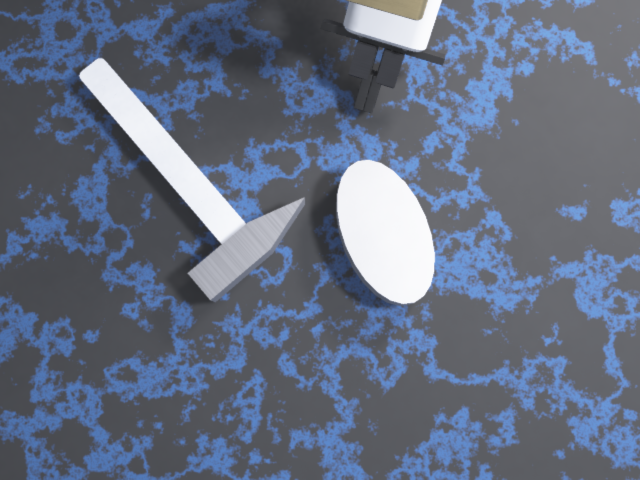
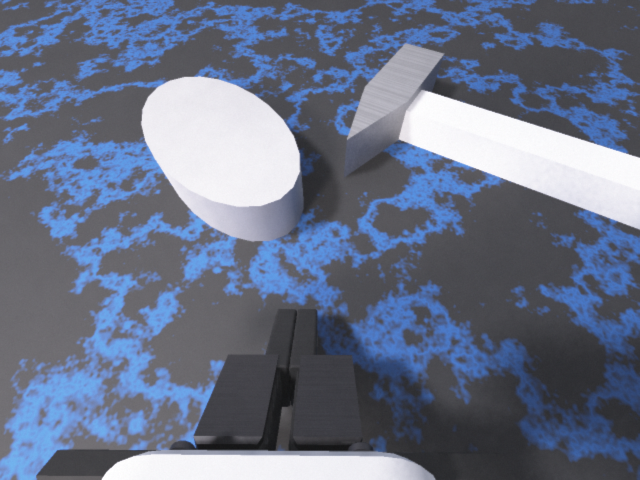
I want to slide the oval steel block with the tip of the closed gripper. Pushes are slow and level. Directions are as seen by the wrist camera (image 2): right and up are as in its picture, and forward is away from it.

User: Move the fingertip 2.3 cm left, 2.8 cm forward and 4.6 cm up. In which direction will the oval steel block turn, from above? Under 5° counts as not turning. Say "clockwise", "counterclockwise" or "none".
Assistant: none

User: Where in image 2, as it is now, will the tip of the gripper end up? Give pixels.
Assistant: [254, 214]
